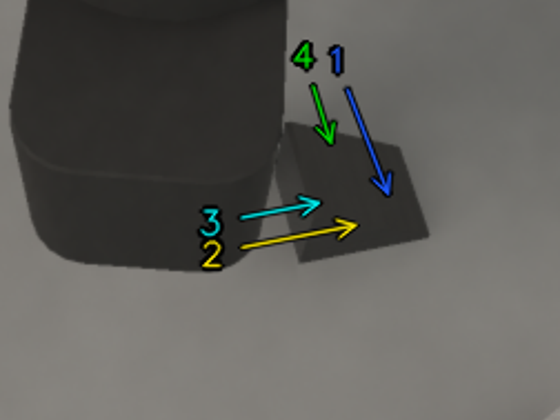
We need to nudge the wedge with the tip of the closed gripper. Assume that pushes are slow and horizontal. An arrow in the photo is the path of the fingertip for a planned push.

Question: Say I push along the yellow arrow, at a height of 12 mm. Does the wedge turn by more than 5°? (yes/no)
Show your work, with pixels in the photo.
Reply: The push goes from (241, 247) to (355, 225).
In the photo, it goes mostly right.
The center of mass is at (337, 193).
The push's line passes below the center of mass.
Pushing right, below the center of mass, turns it counterclockwise.
Answer: yes
